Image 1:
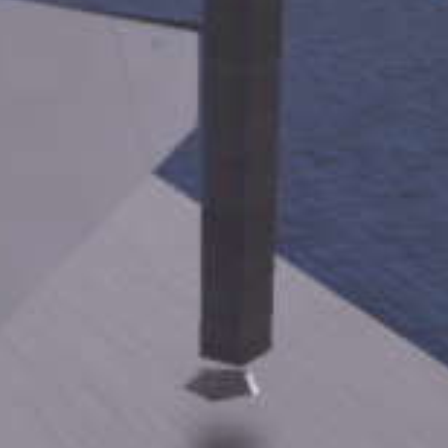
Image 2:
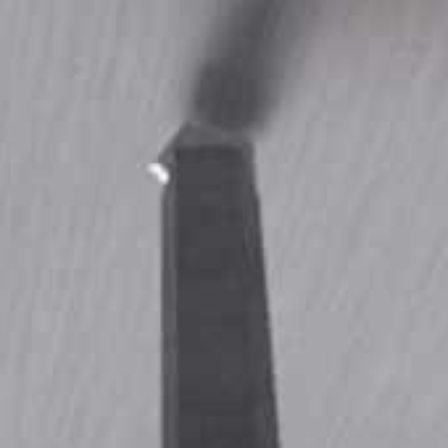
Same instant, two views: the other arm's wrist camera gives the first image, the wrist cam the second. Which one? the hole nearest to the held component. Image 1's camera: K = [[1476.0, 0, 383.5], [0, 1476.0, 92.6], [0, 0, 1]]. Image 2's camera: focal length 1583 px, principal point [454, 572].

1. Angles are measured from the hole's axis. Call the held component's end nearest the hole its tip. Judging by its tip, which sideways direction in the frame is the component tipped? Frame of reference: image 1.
Right

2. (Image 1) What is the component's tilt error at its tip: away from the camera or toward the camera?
The tip is off by 8° away from the camera.

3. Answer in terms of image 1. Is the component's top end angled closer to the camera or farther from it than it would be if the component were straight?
It's angled closer to the camera.

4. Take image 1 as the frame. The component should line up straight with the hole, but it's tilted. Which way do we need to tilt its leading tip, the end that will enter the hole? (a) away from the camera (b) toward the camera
b

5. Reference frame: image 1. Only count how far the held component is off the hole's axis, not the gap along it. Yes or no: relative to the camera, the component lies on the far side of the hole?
No

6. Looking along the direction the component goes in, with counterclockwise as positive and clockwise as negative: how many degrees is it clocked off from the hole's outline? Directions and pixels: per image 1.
18°

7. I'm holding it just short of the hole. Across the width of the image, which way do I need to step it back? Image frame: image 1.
To the left.

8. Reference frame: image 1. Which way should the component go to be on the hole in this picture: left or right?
left

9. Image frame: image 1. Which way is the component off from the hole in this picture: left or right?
right
